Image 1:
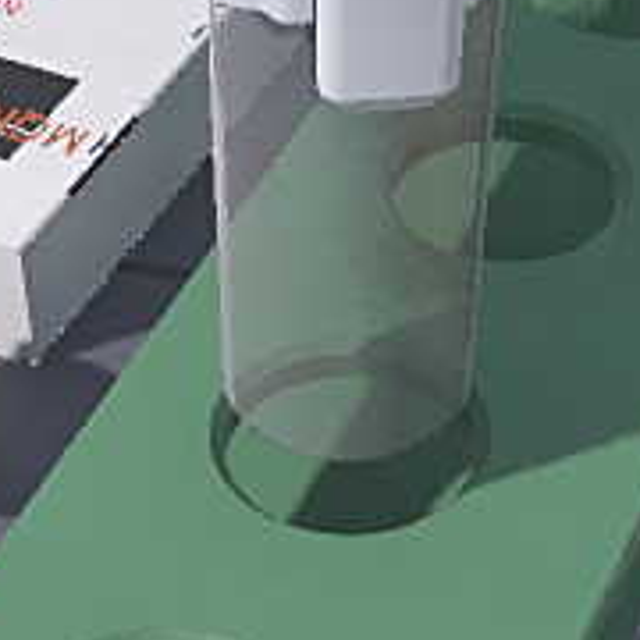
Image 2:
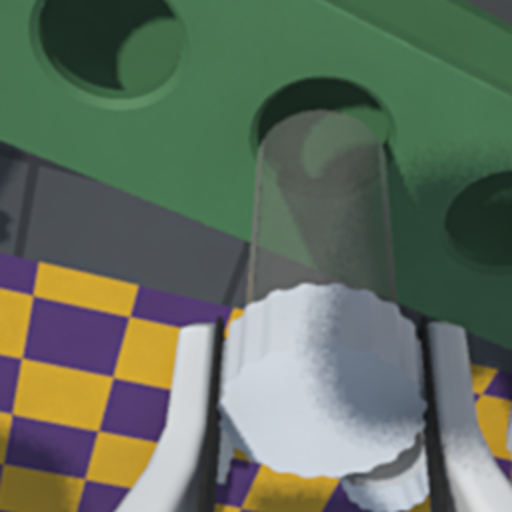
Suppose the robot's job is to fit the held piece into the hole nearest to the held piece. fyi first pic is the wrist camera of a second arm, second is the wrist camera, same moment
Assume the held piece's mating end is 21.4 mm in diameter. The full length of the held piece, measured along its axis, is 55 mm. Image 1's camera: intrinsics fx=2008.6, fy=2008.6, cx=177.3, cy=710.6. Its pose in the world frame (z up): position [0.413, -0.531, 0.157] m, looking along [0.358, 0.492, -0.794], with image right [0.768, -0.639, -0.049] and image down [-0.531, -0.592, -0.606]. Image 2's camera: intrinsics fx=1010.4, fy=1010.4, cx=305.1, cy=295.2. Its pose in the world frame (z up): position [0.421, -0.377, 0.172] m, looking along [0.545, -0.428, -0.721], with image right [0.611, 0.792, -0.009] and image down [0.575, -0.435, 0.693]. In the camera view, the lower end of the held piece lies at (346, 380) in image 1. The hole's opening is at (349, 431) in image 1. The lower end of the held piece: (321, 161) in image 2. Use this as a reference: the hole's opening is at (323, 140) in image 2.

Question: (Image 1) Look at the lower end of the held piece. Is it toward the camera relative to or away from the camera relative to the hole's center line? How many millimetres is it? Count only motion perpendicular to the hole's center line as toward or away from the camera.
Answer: 0 mm
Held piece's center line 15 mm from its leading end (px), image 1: (349, 244)
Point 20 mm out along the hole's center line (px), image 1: (354, 256)
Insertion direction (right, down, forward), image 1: [0.05, 0.61, 0.79]
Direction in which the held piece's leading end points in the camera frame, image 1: [0.05, 0.61, 0.79]
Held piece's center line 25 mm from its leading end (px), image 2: (321, 261)
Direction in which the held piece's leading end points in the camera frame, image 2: [0.01, -0.69, 0.72]
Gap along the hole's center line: 7 mm
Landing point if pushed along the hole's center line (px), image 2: (321, 138)
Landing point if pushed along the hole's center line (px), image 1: (345, 434)

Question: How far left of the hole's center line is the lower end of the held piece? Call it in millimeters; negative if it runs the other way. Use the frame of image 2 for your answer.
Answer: 0
